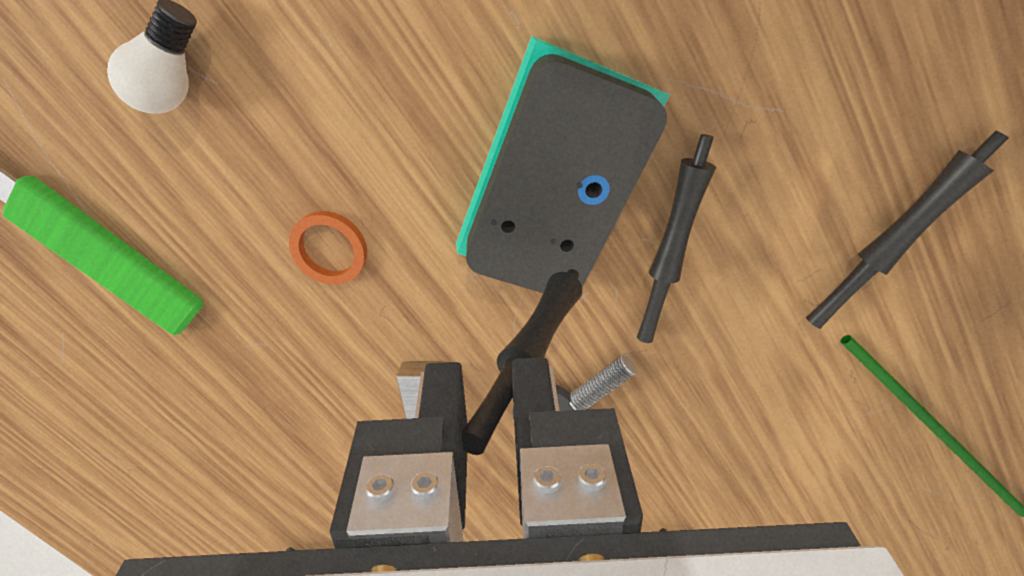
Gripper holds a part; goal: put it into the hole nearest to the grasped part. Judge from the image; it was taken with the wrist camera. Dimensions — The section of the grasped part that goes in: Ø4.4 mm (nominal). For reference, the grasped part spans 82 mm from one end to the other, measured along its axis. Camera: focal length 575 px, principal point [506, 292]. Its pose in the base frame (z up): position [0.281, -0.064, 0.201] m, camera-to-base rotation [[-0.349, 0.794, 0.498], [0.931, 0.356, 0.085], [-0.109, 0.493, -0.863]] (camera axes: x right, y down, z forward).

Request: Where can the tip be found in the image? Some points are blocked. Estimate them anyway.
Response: [572, 274]

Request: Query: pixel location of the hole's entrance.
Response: [567, 245]

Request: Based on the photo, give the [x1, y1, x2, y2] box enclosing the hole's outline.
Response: [560, 239, 574, 251]

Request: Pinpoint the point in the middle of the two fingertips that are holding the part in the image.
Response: [489, 396]

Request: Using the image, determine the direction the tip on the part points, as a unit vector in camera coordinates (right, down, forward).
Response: [0.37, -0.48, 0.79]

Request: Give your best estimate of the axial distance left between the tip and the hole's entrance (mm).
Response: 15.3

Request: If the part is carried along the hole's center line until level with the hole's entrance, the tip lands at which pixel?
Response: [567, 252]

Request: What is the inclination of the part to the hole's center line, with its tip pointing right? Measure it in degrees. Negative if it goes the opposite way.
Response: 22

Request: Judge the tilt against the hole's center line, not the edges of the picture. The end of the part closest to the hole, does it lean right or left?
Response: It leans right.

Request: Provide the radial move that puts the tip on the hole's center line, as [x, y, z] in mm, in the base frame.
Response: [-2.4, -1.2, 0.2]

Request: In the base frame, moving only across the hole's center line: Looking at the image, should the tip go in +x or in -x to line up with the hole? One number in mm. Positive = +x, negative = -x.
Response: -2.4

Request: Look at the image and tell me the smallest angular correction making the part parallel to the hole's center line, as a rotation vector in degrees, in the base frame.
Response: [-22, -7, 1]

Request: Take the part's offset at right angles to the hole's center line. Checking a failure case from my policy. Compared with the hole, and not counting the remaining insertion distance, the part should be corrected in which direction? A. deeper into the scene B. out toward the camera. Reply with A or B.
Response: B

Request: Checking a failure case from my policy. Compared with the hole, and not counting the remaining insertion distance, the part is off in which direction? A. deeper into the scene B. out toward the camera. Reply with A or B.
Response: A

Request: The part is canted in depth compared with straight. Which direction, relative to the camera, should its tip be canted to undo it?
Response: Toward the camera

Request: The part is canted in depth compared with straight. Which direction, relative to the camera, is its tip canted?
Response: Away from the camera

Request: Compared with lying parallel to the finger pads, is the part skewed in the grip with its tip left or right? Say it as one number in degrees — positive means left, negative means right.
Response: -23
